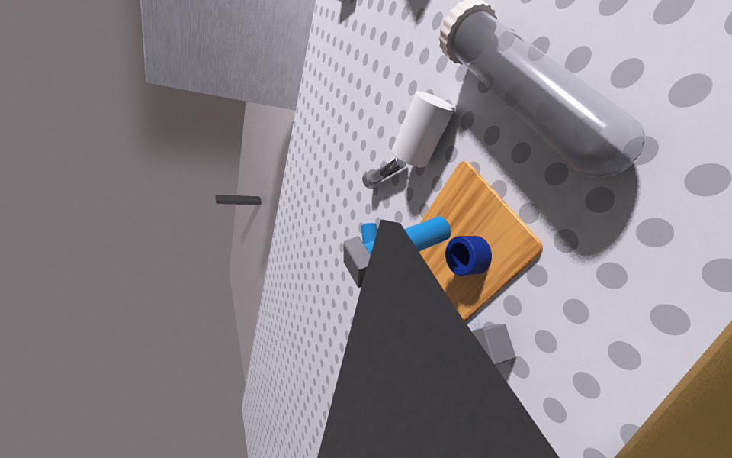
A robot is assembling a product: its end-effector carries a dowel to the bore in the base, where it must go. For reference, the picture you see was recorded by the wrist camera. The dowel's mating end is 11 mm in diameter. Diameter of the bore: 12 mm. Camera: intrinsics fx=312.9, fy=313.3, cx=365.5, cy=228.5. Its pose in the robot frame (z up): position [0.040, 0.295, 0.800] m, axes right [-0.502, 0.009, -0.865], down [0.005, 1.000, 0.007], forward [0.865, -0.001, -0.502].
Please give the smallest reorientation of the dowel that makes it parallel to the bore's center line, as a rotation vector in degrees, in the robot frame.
[19, -9, 0]

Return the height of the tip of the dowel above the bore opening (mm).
7.3

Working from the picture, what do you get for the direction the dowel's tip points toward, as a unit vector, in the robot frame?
[-0.16, -0.32, -0.93]

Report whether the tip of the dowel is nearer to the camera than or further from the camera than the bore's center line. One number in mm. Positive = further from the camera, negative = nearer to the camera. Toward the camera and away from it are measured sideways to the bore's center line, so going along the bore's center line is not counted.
0.8

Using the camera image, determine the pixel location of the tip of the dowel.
x=443, y=227

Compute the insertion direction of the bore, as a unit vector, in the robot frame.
[0.00, 0.00, -1.00]

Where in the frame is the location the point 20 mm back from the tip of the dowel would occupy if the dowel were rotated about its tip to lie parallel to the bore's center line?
x=407, y=227

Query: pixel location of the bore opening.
x=458, y=255

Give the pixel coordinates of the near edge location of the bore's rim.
x=469, y=256

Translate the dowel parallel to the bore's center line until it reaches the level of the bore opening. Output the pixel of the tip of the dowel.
x=456, y=227

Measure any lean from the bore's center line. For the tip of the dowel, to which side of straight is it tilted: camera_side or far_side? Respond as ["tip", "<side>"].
["tip", "camera_side"]

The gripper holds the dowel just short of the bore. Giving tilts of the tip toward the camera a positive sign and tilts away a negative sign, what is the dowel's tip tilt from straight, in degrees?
+11°

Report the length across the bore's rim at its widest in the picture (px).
27

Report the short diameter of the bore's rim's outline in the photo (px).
20

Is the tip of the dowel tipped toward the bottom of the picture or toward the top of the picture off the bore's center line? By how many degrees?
18° up

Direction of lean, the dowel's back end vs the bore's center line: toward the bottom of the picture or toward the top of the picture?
Down

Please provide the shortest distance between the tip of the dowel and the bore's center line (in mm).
12.8
